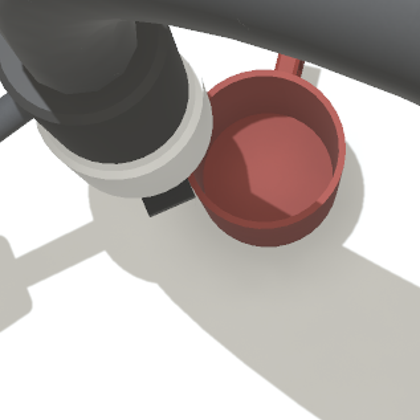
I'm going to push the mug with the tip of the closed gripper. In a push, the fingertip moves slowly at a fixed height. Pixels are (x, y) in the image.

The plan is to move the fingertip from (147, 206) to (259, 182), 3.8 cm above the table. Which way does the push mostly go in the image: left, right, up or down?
right

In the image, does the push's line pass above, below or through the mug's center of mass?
Below it

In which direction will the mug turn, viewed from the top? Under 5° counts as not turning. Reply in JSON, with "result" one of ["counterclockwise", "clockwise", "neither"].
{"result": "counterclockwise"}
